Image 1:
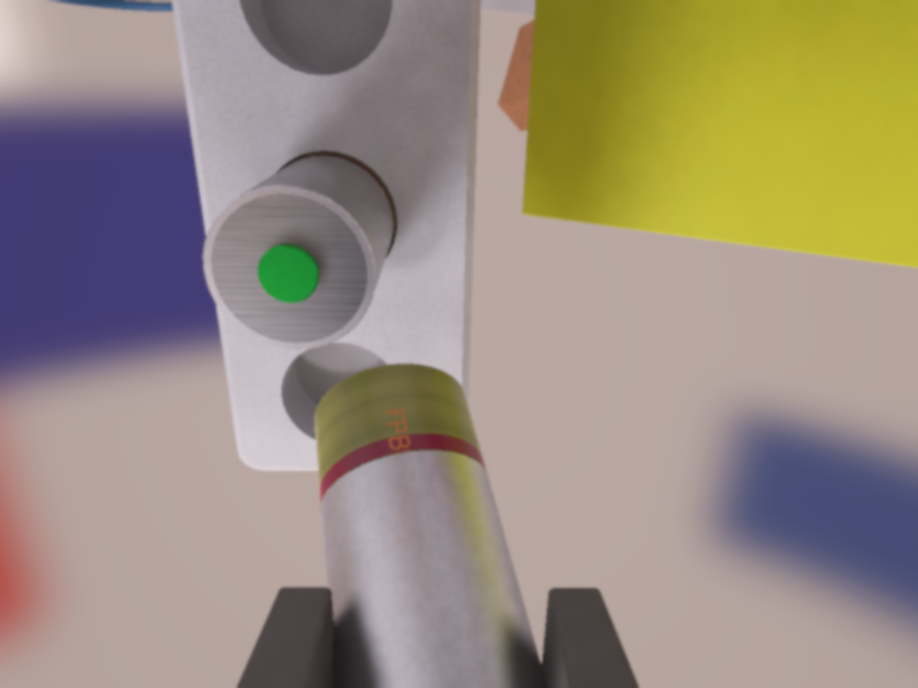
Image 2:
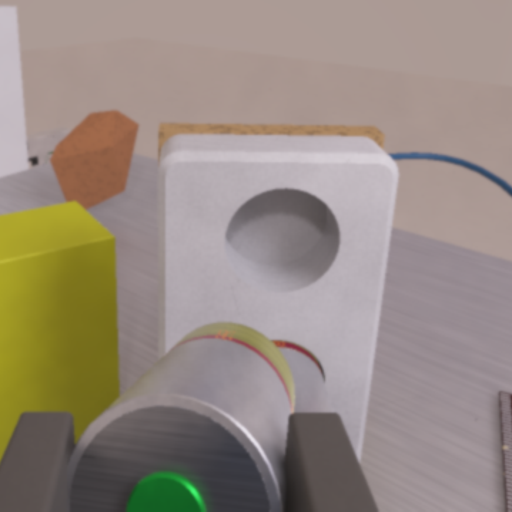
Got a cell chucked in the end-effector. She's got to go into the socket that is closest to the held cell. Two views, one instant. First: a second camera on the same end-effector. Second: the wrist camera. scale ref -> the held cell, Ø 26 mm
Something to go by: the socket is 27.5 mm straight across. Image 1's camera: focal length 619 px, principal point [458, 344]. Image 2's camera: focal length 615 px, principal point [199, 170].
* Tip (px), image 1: [391, 412]
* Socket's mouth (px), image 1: [341, 396]
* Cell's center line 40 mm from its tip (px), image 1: [435, 658]
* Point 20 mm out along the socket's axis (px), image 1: [325, 444]
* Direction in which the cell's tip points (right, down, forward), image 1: [-0.21, -0.72, 0.66]
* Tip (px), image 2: [226, 389]
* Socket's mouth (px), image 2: [282, 242]
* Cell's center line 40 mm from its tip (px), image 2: [185, 475]
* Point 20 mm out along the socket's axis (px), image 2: [296, 284]
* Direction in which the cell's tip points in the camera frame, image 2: [0.18, 0.07, 0.98]
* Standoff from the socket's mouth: 33.4 mm
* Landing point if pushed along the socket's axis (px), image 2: [218, 298]
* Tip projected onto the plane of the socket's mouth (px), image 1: [404, 335]

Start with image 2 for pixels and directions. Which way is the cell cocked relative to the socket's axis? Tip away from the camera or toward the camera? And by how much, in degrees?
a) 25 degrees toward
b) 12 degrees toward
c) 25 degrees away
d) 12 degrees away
c

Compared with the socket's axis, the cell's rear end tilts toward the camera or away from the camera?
Toward

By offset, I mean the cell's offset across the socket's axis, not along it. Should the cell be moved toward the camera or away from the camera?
toward the camera

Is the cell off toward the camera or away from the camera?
away from the camera
